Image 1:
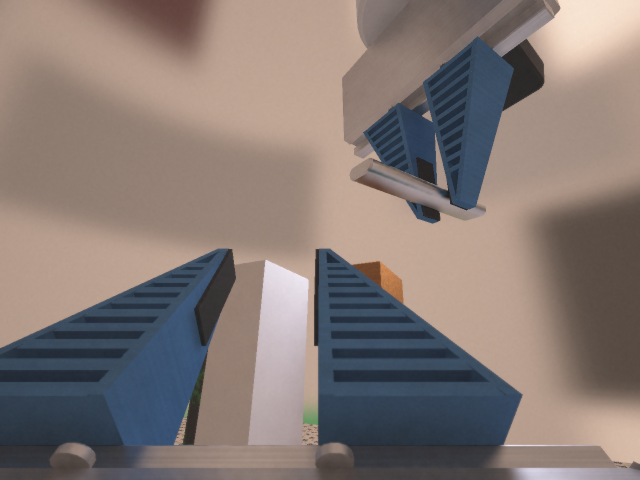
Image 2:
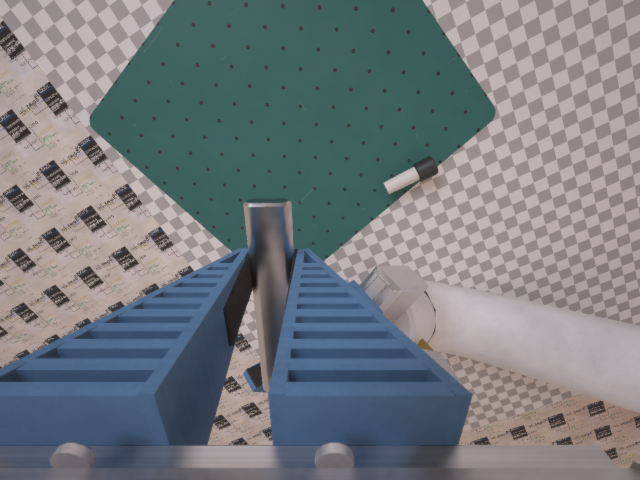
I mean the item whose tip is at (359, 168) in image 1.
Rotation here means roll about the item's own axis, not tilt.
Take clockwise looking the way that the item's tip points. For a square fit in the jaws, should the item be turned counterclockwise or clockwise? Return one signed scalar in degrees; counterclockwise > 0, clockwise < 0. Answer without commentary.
-4
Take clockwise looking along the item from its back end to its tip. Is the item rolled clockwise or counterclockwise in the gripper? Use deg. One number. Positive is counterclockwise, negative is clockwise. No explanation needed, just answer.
+4
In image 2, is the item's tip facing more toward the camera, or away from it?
Away
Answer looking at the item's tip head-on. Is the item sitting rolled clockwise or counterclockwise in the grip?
Clockwise
